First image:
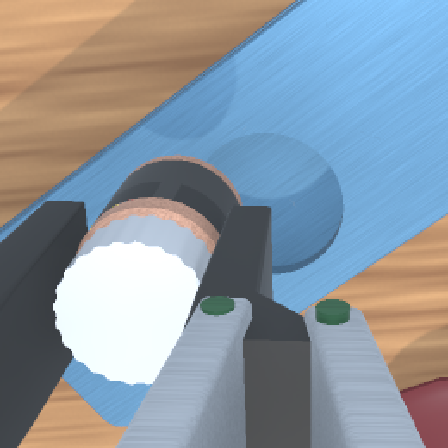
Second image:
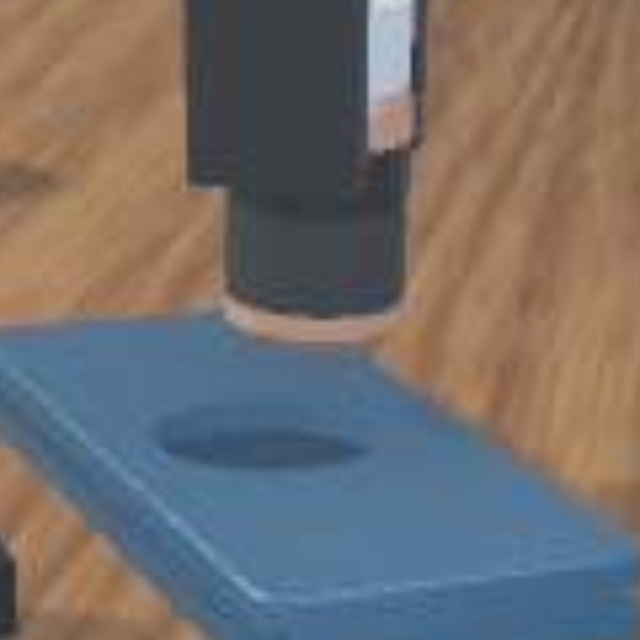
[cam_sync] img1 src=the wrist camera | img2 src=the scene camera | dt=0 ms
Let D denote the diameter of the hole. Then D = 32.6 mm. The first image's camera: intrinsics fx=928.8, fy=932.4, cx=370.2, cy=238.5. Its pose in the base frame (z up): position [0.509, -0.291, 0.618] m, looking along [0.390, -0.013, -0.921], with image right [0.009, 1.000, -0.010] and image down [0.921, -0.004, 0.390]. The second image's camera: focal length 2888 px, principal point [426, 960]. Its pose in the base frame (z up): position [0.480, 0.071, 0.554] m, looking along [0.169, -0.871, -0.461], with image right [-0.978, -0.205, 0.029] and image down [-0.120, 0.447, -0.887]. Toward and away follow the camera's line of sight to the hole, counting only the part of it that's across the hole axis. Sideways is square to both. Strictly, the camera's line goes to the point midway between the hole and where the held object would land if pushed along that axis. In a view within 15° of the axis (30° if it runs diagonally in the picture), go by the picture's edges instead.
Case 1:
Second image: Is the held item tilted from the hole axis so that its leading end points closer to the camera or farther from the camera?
farther
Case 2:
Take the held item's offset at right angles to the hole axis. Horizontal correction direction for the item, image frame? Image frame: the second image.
left
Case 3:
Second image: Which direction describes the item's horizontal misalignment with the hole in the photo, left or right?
Right
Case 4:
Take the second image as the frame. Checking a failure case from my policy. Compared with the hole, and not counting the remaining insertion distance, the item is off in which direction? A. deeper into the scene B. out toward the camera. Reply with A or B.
A
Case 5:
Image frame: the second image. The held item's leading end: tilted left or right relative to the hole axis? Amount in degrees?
left, 1°
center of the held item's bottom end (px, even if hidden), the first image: [181, 214]
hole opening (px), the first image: [268, 205]
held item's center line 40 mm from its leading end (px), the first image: [142, 295]
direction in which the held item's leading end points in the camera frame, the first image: [-0.03, -0.36, 0.93]
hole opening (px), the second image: [265, 435]
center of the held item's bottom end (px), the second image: [312, 326]
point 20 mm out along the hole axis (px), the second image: [266, 295]
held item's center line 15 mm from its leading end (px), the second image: [316, 223]
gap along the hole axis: 11.7 mm
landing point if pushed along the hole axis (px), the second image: [311, 404]
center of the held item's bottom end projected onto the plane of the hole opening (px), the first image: [192, 194]
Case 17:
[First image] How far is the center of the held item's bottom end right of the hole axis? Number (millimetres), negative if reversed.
-15.9
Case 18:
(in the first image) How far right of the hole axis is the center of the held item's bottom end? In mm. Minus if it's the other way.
-15.9
